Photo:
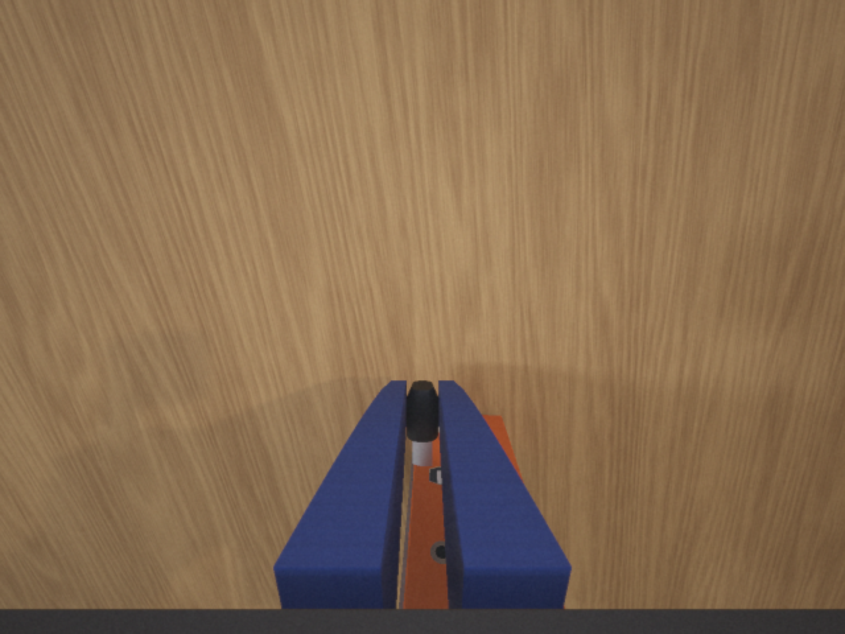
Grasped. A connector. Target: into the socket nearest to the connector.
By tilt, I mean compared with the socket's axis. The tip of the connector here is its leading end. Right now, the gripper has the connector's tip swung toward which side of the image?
Right

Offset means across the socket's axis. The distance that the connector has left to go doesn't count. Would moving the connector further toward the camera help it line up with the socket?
Yes

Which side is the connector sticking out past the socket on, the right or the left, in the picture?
left

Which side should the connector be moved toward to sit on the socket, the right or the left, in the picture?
right
